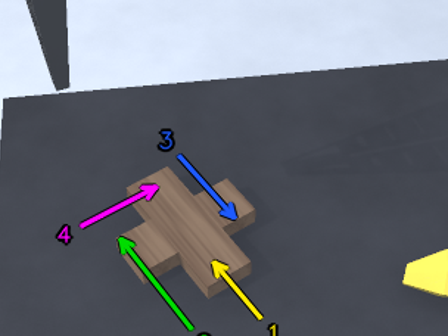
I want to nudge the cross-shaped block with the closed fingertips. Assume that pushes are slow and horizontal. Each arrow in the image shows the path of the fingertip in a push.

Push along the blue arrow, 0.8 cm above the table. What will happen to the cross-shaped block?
It slides, and turns clockwise by about 30° (seen from above).
